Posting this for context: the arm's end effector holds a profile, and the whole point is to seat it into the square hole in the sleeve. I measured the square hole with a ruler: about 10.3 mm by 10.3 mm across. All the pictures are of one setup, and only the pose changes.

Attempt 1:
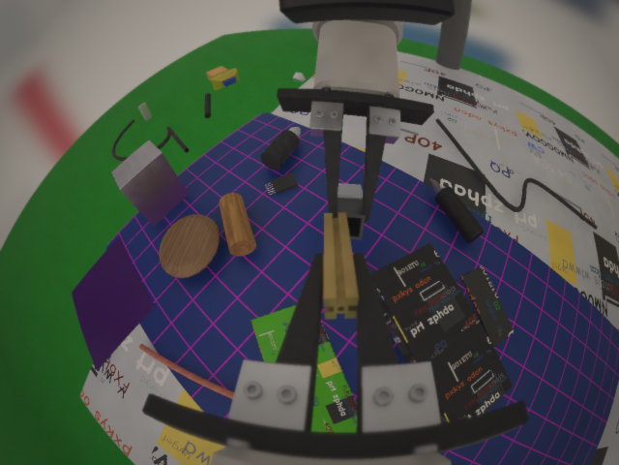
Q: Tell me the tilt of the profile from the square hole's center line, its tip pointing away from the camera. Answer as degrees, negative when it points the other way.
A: -4
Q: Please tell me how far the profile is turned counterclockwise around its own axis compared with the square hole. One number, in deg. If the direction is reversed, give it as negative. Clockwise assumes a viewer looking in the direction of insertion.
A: 6
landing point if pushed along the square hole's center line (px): (335, 218)
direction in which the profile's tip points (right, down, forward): [0.04, -0.53, 0.84]

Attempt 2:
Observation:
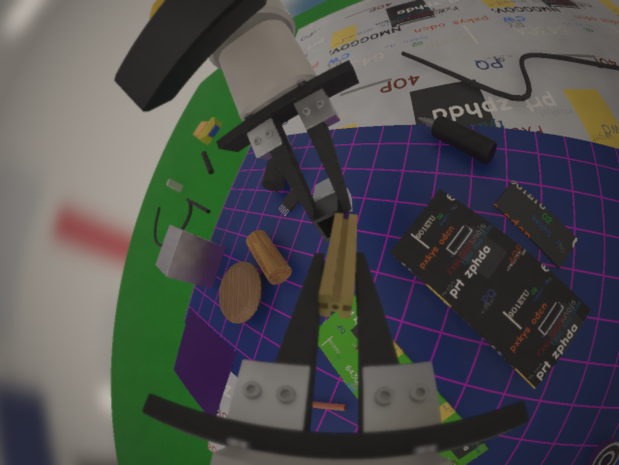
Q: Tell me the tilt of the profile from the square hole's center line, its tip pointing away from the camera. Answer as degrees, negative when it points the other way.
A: 3
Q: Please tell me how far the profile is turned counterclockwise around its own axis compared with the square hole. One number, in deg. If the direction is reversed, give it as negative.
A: -30
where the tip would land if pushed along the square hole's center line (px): (345, 220)
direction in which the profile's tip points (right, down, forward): [0.17, -0.51, 0.84]

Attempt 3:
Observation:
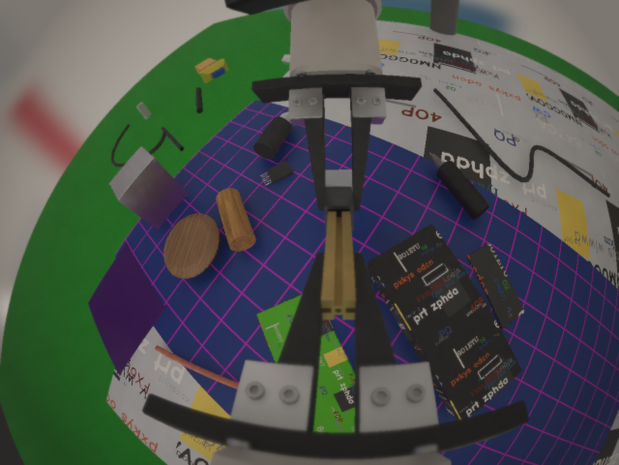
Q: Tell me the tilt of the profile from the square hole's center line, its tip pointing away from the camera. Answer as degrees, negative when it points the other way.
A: 0
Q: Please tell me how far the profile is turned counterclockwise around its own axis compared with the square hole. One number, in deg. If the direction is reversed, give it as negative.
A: 0
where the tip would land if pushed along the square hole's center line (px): (339, 218)
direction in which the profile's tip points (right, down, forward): [0.09, -0.56, 0.82]
